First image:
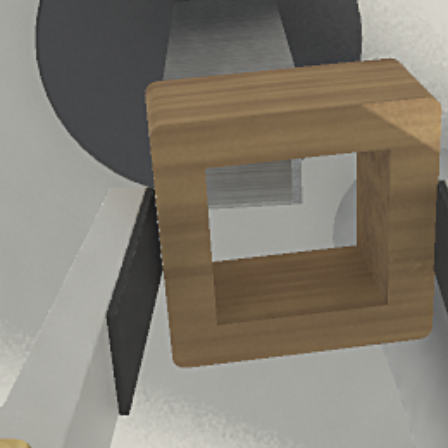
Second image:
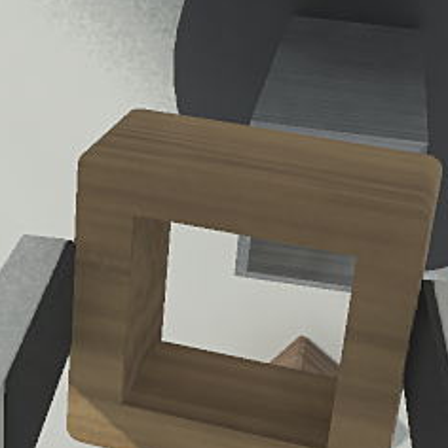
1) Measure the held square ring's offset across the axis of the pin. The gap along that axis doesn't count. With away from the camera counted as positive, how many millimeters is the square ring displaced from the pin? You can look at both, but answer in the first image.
-1.4 mm
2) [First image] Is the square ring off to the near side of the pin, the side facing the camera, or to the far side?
near
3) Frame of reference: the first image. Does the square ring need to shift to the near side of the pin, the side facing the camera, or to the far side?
far
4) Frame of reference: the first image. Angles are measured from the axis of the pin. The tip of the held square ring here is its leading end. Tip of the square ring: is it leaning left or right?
Left.
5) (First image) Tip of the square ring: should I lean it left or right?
Right.
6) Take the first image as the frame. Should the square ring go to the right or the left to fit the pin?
It should go to the left.
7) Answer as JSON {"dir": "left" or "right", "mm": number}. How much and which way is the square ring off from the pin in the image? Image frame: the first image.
{"dir": "right", "mm": 7.1}
